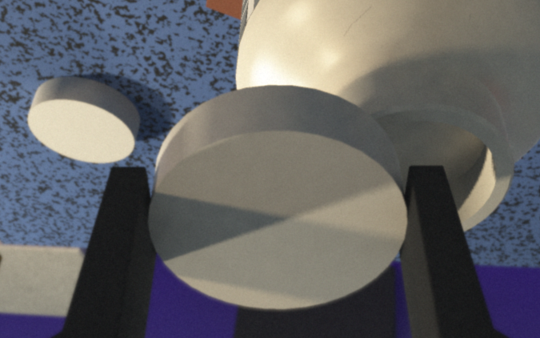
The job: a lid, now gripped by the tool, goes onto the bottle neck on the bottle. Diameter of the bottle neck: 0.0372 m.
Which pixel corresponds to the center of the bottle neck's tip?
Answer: (413, 183)
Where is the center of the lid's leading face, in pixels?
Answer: (277, 182)
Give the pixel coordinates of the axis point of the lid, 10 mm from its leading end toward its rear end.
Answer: (277, 223)
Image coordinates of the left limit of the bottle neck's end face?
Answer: (319, 188)
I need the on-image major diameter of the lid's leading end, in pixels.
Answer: 243
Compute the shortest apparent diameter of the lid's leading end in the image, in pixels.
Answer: 177
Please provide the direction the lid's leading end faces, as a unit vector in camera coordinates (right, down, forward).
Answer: [-0.01, -0.72, 0.69]
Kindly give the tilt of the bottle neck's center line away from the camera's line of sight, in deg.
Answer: 45
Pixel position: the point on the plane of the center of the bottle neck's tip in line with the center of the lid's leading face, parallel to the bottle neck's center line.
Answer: (278, 155)
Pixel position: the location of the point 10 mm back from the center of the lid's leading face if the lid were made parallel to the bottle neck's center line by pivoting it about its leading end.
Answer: (276, 224)
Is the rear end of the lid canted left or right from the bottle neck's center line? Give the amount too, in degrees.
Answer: 2° right
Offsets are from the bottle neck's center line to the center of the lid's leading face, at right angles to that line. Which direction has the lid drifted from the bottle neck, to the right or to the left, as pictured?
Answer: It has drifted to the left.
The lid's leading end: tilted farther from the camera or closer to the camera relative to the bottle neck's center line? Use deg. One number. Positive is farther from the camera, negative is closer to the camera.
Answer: 1
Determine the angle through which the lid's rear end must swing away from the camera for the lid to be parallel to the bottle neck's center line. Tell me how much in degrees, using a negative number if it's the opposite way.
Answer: 1
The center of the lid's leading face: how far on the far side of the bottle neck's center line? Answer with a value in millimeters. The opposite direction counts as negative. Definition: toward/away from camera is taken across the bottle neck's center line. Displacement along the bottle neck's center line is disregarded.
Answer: -9.1
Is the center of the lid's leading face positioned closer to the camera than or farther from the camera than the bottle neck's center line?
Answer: closer
